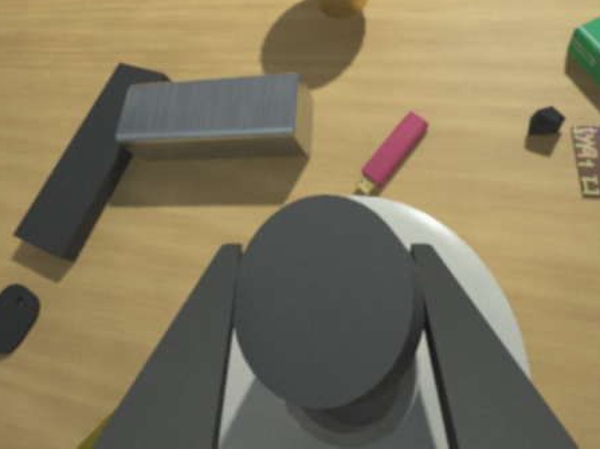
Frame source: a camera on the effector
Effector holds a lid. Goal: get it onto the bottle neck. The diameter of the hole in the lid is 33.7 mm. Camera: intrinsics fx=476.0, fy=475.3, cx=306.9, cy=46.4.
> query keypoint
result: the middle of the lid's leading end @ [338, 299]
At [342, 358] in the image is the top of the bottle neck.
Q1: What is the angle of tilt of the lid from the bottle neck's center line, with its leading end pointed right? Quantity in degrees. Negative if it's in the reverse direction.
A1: +7

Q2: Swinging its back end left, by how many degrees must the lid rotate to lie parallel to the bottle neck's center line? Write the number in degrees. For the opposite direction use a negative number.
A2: -7

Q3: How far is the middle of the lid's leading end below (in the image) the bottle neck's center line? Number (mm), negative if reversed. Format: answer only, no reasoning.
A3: -10.6

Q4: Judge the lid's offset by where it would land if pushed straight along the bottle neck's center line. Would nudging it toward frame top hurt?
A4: Yes

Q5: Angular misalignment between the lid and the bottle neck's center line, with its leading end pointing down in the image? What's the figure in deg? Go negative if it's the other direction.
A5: +3

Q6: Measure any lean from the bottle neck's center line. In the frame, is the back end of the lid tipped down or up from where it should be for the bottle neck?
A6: up

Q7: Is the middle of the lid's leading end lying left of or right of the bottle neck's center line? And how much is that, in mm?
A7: 1.4 mm right

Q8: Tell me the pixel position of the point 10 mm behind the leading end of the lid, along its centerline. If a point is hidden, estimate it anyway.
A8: [323, 292]

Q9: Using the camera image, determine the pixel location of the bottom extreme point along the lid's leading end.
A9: [340, 407]

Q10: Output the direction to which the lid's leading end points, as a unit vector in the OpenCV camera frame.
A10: [0.35, 0.56, 0.75]

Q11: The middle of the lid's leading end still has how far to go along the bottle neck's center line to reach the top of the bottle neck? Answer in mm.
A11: Unclear when looking along the axis: roughly 0 to 14 mm. A look from the side would help.

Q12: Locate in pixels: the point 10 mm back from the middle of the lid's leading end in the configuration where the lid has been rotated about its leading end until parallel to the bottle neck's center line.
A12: [328, 294]

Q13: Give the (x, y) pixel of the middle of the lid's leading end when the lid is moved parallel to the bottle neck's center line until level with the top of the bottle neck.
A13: [346, 304]
